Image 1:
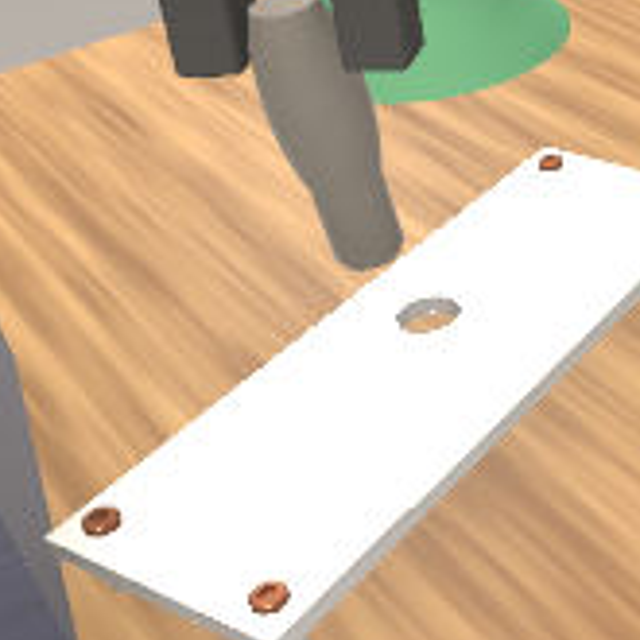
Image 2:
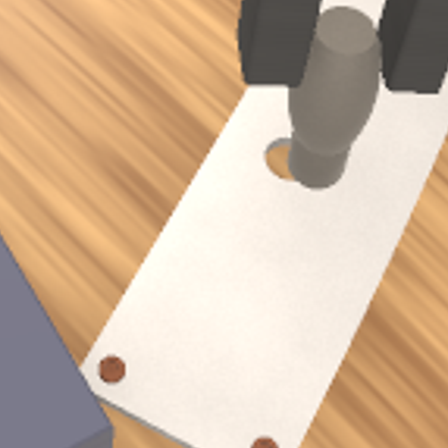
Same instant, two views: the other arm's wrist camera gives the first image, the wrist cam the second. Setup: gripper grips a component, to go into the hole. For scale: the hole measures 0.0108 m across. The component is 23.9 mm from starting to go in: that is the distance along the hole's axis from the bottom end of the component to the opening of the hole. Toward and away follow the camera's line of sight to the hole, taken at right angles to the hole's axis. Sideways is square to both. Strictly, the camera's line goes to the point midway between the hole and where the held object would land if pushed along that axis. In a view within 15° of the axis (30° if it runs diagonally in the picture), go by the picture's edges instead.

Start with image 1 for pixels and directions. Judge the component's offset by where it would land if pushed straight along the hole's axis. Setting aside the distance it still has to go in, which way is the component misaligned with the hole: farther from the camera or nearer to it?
Nearer

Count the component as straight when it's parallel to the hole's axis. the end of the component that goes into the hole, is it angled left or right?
right

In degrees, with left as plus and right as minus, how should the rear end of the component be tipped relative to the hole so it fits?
-4°
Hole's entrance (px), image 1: [428, 314]
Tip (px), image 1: [372, 253]
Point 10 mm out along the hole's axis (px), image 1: [417, 266]
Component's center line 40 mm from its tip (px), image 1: [284, 9]
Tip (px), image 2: [315, 168]
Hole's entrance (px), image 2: [290, 158]
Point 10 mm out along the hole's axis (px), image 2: [298, 133]
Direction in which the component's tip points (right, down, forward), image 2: [0.09, 0.33, 0.94]
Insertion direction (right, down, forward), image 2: [0.02, 0.33, 0.94]
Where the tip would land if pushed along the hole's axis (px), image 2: [292, 226]
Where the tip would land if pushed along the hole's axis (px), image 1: [404, 374]

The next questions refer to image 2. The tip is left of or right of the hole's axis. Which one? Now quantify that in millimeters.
Right, 5.2 mm

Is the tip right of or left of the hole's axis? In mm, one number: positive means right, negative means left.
5.2

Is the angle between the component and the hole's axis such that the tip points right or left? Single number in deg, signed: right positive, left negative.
4

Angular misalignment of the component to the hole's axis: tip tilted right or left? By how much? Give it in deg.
Right, 4°
